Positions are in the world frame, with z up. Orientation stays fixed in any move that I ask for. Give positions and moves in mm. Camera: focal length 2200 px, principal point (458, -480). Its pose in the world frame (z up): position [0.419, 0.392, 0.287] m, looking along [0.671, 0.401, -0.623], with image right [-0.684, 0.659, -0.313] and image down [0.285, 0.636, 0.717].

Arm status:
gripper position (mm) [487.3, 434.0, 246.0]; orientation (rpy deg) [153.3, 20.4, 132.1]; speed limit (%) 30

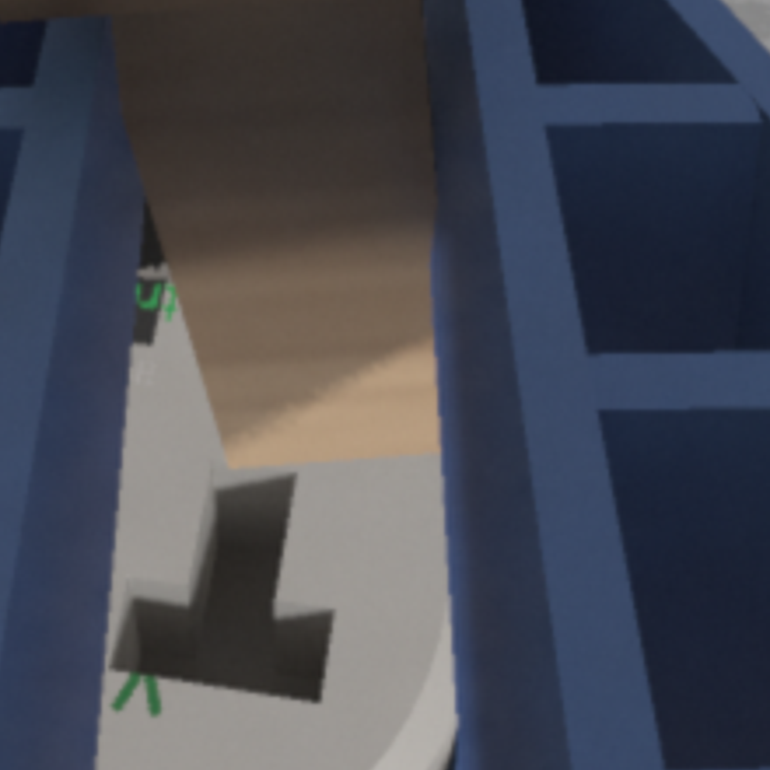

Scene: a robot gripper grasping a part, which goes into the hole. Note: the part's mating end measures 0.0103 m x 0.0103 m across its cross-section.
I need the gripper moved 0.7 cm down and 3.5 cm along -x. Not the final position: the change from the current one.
[-35.0, 0.0, -7.0]

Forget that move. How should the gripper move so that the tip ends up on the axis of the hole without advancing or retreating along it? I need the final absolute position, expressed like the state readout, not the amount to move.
[490.2, 430.7, 249.2]
